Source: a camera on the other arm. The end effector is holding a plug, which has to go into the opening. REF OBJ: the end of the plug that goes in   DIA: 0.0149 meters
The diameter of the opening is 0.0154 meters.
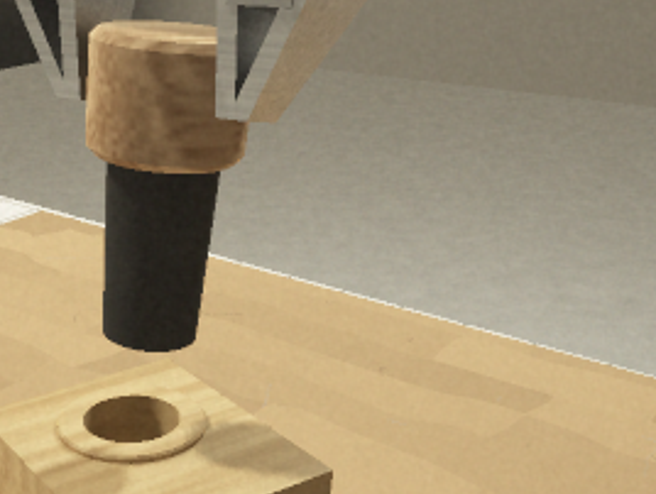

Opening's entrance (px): [131, 418]
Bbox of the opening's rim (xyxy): [83, 395, 180, 442]
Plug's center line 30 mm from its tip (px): [167, 112]
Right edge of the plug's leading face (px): [195, 335]
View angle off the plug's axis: 67 degrees
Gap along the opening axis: 15.3 mm
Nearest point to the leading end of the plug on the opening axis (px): [128, 327]
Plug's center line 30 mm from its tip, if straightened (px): [144, 112]
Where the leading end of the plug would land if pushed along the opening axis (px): [151, 424]
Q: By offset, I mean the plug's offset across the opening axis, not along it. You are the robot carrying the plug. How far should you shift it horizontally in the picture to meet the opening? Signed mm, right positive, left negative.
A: -3.1 mm
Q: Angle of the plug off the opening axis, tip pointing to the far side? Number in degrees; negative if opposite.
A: -1
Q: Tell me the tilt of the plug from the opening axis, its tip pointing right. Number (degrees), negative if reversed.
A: -6
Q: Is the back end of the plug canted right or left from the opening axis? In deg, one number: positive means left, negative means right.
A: -6
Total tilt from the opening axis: 6 degrees
